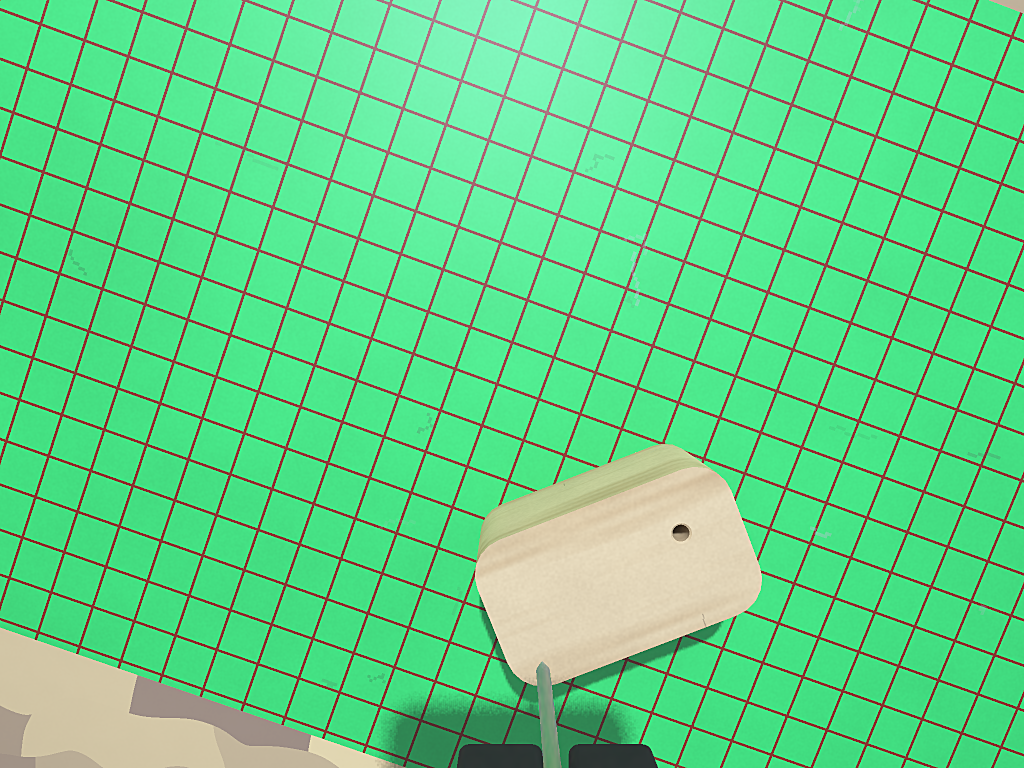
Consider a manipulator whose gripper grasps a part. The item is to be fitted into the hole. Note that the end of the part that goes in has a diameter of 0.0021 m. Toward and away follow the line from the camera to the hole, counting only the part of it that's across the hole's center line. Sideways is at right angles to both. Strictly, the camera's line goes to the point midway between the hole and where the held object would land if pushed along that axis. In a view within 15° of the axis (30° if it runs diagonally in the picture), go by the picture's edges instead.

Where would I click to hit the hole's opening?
(681, 533)
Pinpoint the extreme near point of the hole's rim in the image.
(678, 525)
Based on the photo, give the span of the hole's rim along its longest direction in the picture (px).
17
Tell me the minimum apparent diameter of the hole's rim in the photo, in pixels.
17
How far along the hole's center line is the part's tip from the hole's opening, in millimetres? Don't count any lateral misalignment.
27.1 mm
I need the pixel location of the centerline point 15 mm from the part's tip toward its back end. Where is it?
(546, 710)
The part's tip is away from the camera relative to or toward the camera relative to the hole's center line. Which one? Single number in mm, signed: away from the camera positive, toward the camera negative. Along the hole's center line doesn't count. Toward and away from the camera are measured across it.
1.2
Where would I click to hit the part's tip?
(542, 662)
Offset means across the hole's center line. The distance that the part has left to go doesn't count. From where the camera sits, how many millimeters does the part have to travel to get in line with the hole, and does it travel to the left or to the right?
30.5 mm, to the right
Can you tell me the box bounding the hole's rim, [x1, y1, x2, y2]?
[672, 525, 689, 542]
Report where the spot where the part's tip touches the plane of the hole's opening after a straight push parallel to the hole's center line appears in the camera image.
(536, 599)
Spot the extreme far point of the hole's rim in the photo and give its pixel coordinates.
(684, 541)
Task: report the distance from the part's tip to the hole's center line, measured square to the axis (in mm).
30.5
